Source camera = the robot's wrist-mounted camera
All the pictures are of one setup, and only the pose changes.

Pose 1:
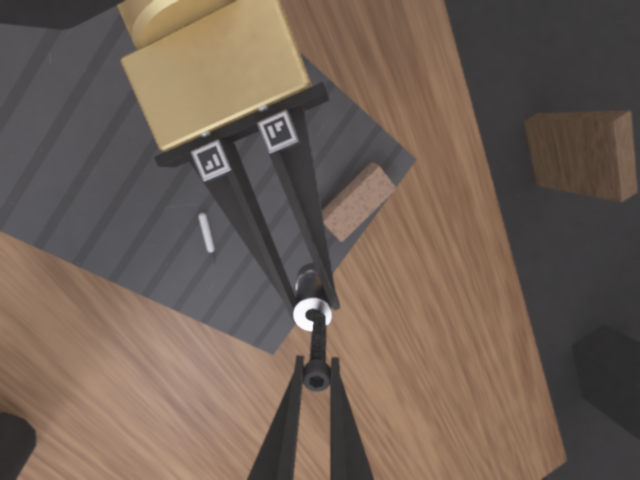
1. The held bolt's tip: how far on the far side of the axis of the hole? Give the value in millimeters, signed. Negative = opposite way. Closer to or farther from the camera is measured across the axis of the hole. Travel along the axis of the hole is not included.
1.0
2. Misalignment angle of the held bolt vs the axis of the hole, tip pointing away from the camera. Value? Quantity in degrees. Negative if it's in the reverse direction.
2
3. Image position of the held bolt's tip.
(319, 318)
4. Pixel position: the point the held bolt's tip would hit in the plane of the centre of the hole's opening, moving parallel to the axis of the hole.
(319, 316)

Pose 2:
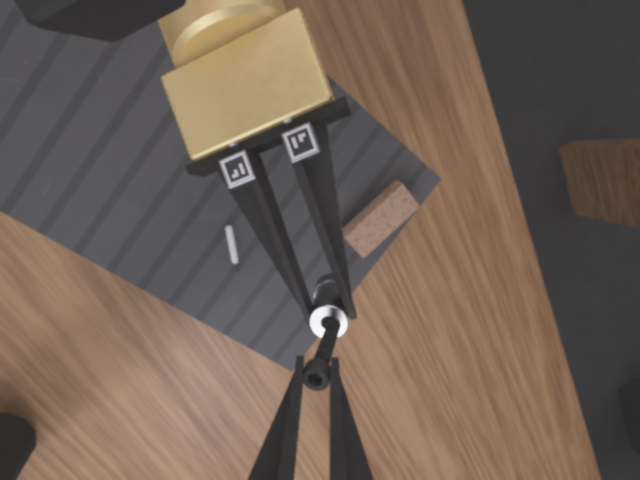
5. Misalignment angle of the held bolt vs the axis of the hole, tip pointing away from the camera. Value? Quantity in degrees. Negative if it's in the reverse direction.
2
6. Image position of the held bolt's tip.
(334, 324)
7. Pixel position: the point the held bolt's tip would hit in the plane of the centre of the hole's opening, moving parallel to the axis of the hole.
(334, 323)

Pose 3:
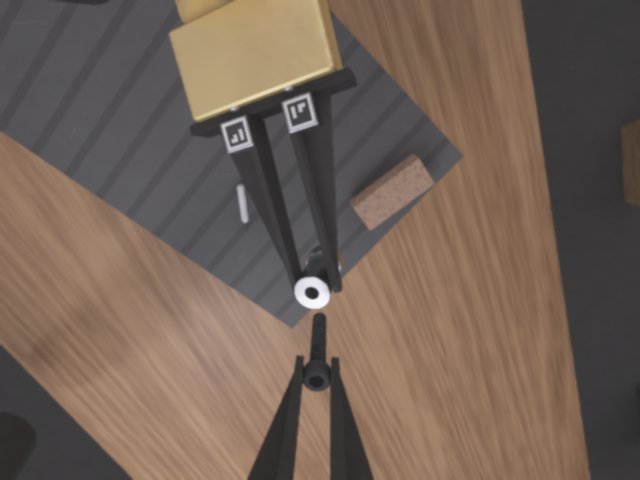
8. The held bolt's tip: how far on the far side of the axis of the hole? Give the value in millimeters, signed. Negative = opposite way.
5.1
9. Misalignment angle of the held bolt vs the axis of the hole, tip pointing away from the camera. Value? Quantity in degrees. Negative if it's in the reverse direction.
8
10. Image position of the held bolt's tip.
(319, 318)
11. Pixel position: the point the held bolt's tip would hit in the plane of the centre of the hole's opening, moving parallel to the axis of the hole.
(324, 305)

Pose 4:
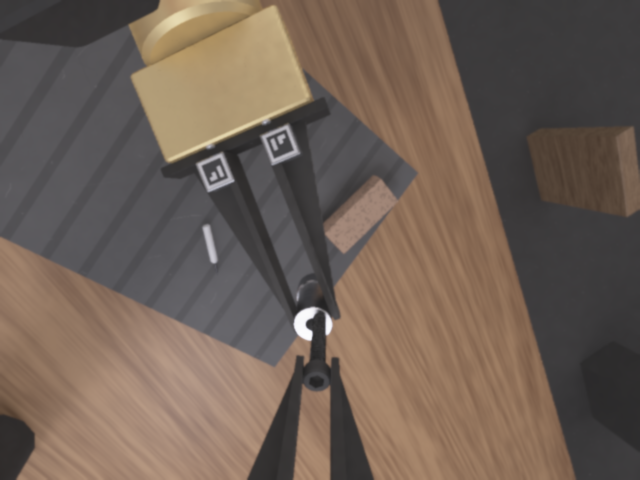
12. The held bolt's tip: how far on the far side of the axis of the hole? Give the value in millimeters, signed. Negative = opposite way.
-4.8
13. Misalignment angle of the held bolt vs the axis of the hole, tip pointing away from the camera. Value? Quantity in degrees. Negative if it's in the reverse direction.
0
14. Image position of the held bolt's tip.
(319, 318)
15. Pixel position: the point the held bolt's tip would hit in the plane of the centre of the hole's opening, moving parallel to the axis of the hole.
(319, 317)

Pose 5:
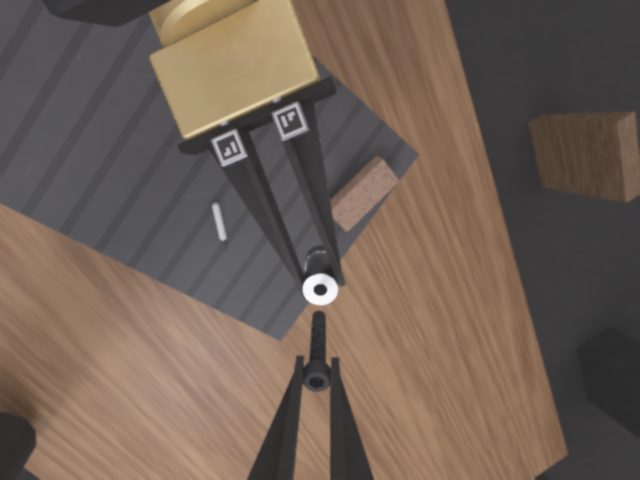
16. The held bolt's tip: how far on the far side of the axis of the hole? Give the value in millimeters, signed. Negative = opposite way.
3.9
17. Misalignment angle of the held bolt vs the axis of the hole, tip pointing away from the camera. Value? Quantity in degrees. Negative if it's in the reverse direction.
0
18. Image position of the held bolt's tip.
(318, 316)
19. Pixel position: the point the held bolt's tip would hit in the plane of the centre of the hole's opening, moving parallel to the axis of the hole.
(320, 295)

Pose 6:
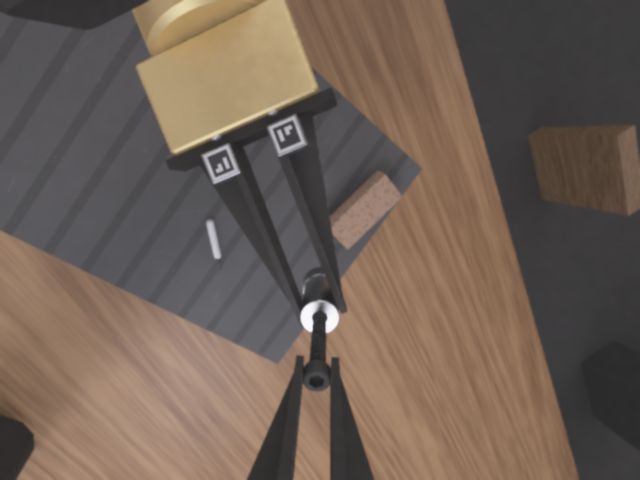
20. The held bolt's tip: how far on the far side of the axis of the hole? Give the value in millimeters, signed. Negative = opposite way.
0.0
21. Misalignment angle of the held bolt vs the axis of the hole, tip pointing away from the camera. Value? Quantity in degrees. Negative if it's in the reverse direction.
0
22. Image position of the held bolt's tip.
(319, 318)
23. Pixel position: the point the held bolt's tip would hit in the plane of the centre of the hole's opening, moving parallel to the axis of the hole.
(319, 317)
